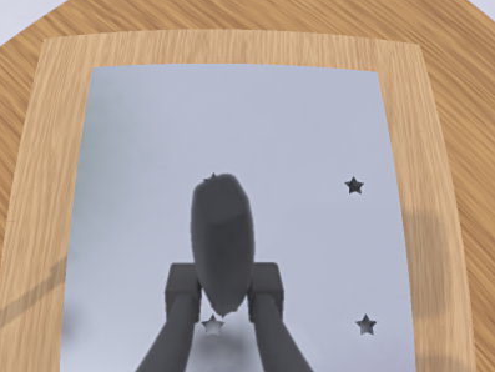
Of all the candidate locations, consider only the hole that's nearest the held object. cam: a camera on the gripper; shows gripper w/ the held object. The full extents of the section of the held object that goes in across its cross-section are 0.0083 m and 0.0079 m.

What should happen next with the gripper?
Turn the held object 27 deg clockwise, as seen from its back end. Move the held object 3.8 mm to the left and 1.4 mm toward the bottom of the picture. Then guide it straight in.
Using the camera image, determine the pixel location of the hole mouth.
(212, 326)
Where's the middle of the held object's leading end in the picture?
(224, 307)
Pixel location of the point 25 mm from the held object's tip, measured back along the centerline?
(224, 286)
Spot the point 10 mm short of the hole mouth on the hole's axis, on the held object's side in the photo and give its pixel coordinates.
(212, 321)
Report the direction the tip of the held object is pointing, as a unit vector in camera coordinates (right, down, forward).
[0.02, 0.24, 0.97]
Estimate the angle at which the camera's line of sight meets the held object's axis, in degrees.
12 deg
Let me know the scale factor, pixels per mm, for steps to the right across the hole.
2.7
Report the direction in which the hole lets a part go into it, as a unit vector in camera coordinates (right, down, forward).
[-0.01, 0.24, 0.97]
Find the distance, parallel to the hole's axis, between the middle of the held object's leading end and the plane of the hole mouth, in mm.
Can't tell exactly when looking along the axis: roughly 10 to 29 mm. A side view would settle it.
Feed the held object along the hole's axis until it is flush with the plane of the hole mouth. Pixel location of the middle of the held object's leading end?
(223, 322)
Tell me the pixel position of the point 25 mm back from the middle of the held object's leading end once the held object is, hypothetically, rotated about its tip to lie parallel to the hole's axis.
(226, 286)
